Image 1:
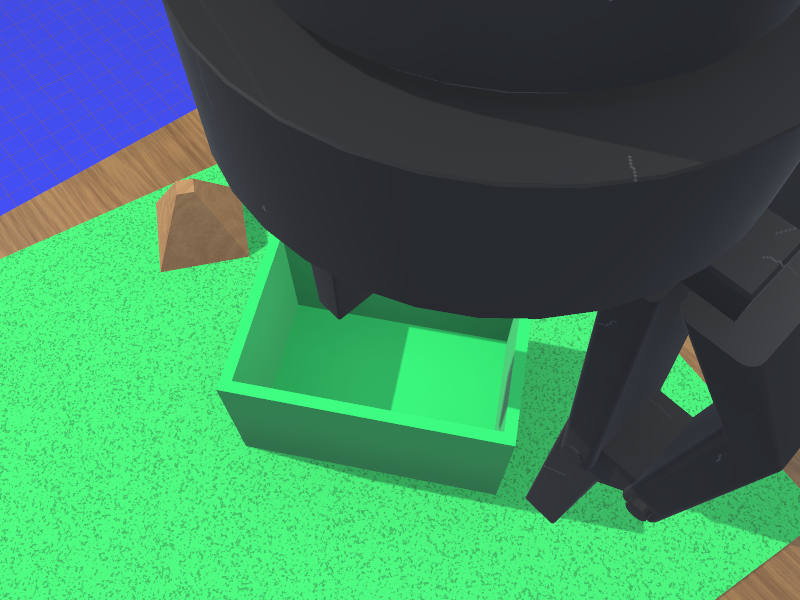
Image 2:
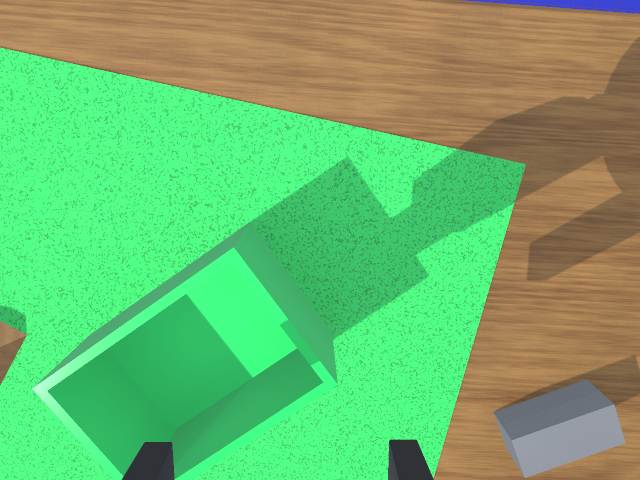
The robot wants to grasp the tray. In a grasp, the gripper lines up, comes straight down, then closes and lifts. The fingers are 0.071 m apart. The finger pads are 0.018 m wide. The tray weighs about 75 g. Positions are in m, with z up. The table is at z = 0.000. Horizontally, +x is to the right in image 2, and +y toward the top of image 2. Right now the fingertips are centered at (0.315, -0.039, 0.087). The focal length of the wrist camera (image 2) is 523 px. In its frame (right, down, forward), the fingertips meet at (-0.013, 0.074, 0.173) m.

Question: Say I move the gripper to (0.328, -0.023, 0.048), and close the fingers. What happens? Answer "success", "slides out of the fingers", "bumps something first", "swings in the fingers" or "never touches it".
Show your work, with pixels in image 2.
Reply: Open fingertips: (228, 366) and (407, 365)
Their height above the table: 0.048 m
Way in: clear.
The fingers overlap it by 0.005 m from their tips.
Width at the pads: 0.013 m
Once gripped, the pads press on it about 15° from head-on.
Weight: about 75 g
Center of mass: (202, 352), 0.052 m horizontally from the middle of where it's gripped
The pads can hold that.
Answer: success

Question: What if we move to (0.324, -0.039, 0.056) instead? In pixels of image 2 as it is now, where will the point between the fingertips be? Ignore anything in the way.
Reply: (308, 414)

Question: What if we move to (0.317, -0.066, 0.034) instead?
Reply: (293, 442)
